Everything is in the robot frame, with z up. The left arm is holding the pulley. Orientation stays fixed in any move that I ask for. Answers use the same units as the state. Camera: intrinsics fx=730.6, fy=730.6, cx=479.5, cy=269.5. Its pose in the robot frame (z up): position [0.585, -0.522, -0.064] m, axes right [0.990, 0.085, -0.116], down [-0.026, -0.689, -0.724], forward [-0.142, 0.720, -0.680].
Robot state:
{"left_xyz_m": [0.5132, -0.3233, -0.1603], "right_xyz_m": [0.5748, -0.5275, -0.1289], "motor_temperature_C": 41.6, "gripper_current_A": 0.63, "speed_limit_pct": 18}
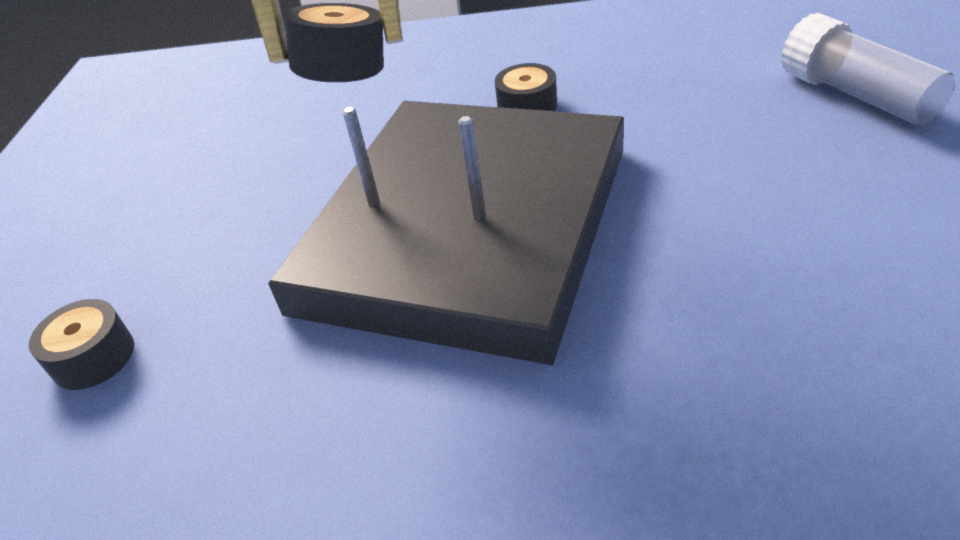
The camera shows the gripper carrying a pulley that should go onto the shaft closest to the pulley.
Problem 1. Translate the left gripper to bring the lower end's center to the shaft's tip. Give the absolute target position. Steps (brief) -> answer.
Now at [0.5132, -0.3233, -0.1603]
Move by [-0.0040, 0.0111, -0.0209]
x: 0.5132 - 0.0040 = 0.5092
y: -0.3233 + 0.0111 = -0.3122
z: -0.1603 - 0.0209 = -0.1812
Answer: [0.5092, -0.3122, -0.1812]

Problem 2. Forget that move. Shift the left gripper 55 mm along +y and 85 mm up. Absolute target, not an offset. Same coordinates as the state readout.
[0.5132, -0.2683, -0.0753]
